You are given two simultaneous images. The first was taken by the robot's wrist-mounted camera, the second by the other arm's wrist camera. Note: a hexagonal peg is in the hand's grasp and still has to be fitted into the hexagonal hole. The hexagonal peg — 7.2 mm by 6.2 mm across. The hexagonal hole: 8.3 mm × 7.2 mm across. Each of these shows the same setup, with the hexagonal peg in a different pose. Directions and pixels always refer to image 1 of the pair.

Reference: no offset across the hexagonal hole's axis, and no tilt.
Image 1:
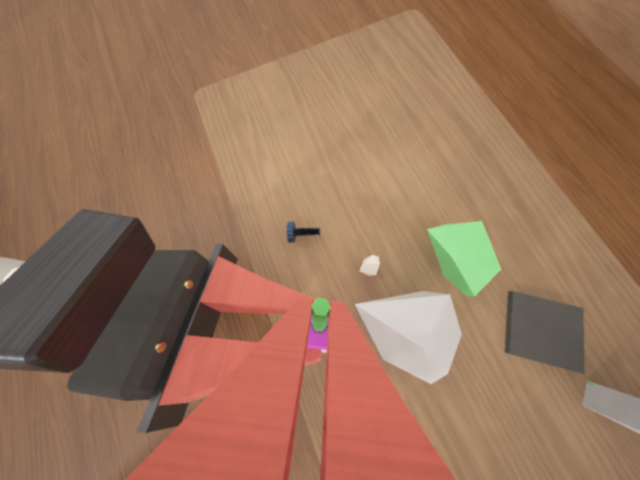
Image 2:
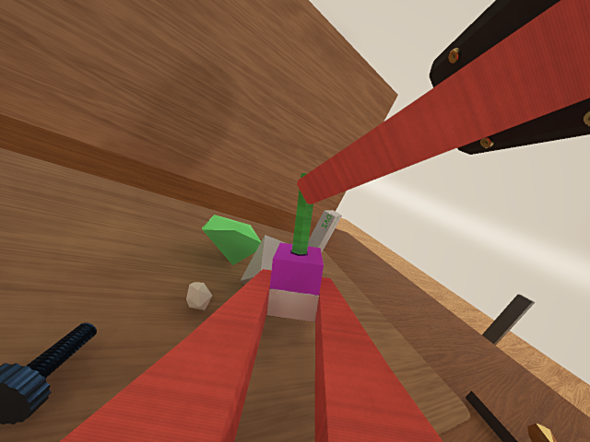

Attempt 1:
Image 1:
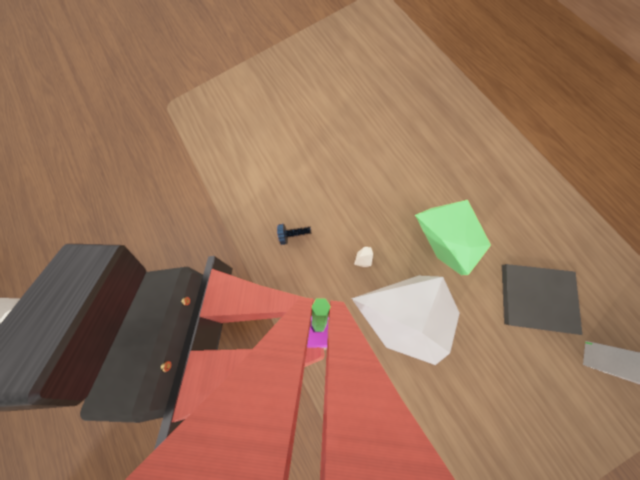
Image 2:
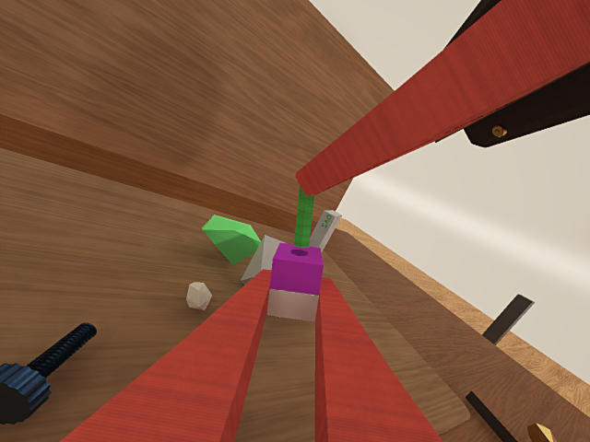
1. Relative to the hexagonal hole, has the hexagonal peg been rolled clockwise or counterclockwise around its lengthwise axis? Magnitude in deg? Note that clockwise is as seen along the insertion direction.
counterclockwise, 1°
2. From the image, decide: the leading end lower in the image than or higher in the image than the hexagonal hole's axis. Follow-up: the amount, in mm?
lower, 0.6 mm
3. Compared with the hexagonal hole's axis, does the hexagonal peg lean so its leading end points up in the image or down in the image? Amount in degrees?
down, 2°
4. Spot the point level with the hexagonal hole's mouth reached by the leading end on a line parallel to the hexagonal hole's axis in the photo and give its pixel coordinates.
(319, 325)
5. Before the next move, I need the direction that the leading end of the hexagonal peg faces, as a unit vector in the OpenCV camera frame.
[-0.02, 0.54, 0.84]

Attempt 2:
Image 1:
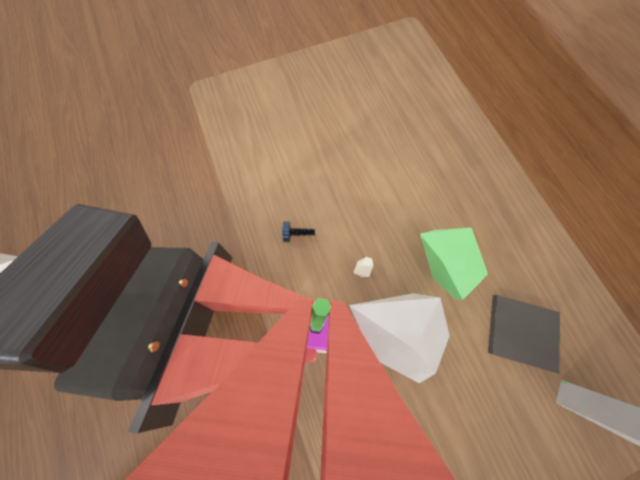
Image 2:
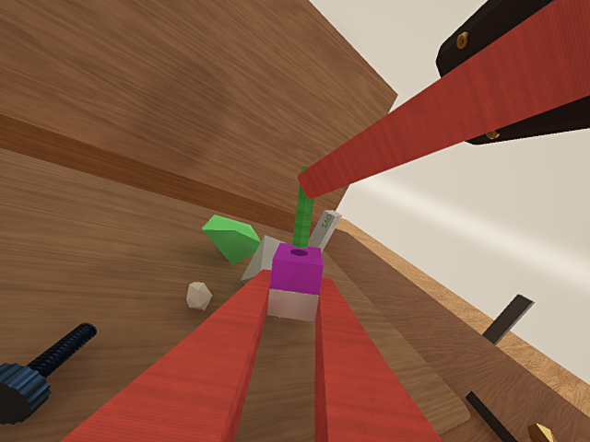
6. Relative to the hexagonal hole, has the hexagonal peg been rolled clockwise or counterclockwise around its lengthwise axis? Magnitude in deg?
0°
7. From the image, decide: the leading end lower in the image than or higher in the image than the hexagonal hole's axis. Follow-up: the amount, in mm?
higher, 0.1 mm
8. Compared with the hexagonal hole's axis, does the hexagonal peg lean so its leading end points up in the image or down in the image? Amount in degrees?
0°
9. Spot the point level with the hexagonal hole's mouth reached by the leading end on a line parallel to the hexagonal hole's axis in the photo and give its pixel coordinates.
(316, 325)
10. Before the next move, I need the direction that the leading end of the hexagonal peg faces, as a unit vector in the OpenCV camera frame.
[-0.08, 0.53, 0.84]

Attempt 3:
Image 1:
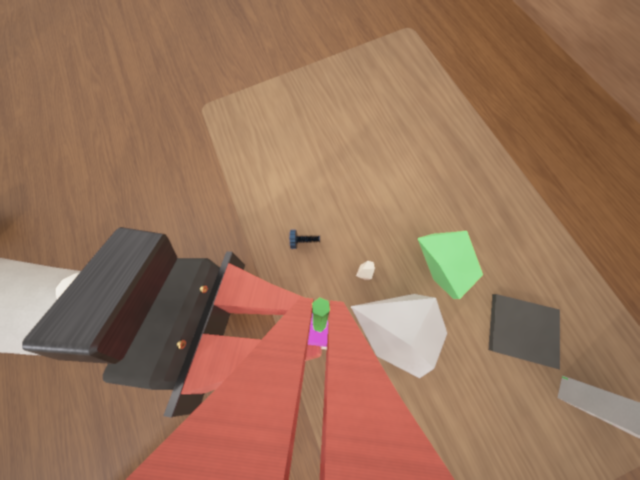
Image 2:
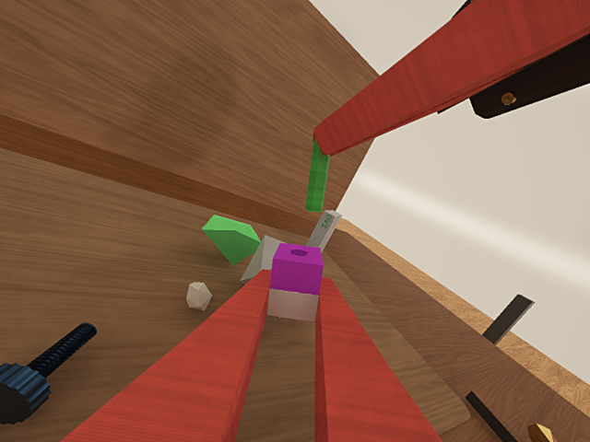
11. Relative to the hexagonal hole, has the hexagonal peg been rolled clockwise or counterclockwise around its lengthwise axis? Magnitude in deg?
clockwise, 16°
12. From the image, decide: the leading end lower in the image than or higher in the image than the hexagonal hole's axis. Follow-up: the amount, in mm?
lower, 3.6 mm
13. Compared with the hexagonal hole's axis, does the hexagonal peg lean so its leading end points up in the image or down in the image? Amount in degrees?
0°
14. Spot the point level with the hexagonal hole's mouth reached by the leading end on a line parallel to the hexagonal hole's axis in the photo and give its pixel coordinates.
(318, 331)
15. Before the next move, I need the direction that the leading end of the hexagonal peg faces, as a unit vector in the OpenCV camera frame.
[-0.02, 0.54, 0.84]

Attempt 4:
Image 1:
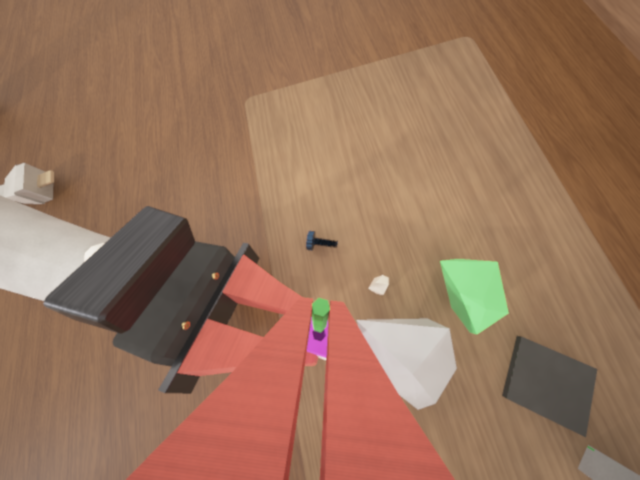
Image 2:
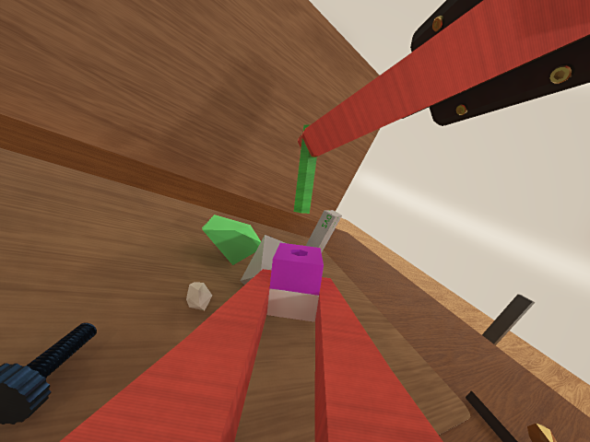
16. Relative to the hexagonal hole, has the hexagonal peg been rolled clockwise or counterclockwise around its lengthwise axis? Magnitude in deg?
counterclockwise, 1°
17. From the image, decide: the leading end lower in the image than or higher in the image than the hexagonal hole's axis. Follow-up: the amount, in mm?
higher, 1.3 mm
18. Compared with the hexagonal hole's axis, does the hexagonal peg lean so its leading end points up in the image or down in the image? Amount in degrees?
0°
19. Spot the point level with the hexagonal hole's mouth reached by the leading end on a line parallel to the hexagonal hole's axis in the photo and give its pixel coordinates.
(318, 331)
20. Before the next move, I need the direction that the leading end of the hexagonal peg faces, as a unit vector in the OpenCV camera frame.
[-0.02, 0.54, 0.84]
